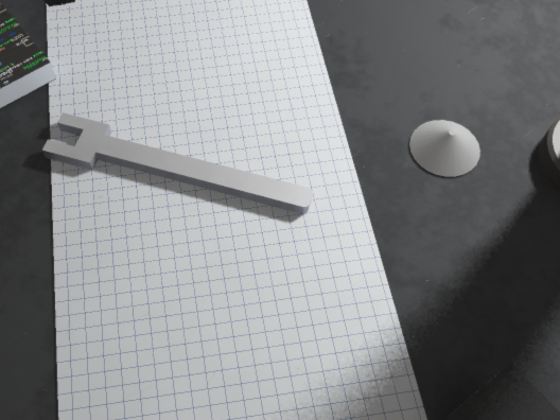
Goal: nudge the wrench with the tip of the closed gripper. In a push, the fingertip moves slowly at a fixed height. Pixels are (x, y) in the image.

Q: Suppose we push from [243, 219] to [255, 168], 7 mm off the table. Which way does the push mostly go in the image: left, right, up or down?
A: up

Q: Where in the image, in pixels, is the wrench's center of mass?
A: [166, 164]

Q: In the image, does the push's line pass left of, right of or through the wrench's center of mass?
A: Right of it

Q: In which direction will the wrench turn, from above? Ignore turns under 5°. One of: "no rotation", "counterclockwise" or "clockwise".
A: counterclockwise
